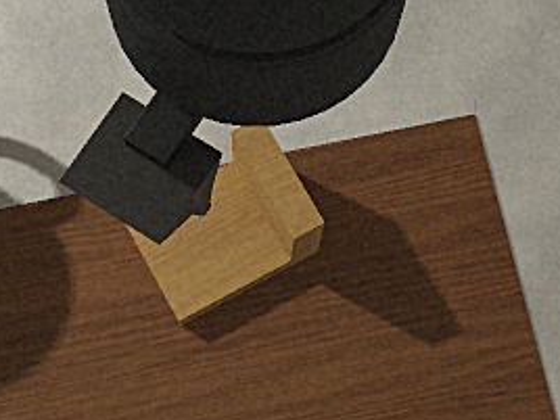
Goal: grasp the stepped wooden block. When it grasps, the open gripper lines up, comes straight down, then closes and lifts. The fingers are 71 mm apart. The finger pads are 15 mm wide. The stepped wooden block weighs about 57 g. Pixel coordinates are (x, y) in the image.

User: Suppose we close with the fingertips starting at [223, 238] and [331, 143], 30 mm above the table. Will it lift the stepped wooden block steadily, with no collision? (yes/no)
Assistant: yes
